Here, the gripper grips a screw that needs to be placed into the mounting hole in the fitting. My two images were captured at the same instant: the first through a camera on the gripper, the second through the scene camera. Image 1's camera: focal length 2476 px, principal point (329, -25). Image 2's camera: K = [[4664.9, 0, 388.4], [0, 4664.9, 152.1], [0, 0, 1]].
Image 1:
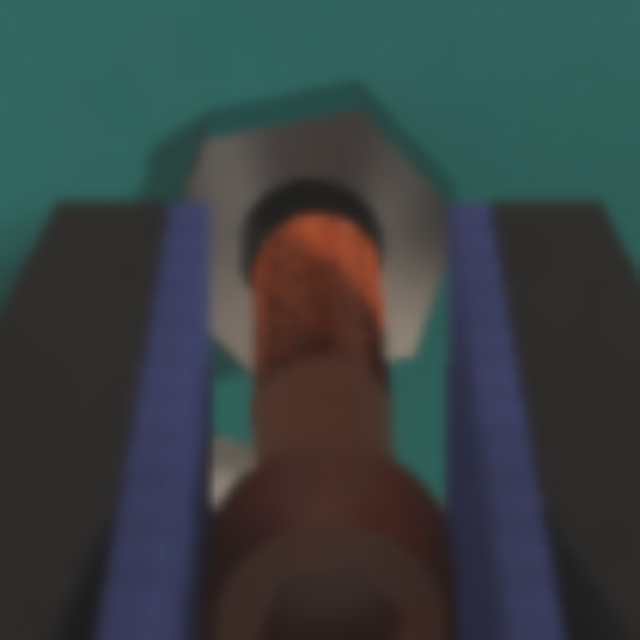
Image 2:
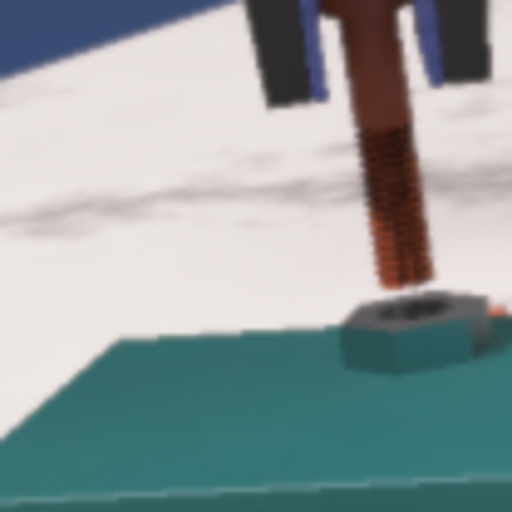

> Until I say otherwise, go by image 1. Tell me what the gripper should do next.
It's lined up and straight, so push it straight in.
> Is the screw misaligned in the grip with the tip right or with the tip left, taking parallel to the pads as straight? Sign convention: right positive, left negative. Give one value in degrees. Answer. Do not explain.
-1
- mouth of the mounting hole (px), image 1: (310, 249)
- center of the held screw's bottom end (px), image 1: (316, 271)
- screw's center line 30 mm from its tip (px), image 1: (329, 605)
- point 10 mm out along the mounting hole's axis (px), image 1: (311, 336)
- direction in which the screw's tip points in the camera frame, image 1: [-0.02, -0.28, 0.96]
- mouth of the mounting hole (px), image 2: (413, 310)
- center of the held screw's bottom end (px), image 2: (406, 281)
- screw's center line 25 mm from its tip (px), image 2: (369, 25)
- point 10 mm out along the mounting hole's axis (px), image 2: (399, 208)
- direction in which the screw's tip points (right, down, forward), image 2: [0.14, 0.97, 0.20]
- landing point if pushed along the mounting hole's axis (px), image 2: (410, 310)
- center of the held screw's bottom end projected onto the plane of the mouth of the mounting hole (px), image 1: (316, 248)
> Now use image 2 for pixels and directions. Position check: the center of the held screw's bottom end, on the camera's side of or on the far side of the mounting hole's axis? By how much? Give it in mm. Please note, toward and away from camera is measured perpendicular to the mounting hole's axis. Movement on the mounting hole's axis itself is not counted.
0 mm
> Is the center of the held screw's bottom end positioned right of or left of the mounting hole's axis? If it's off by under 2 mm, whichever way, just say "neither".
neither
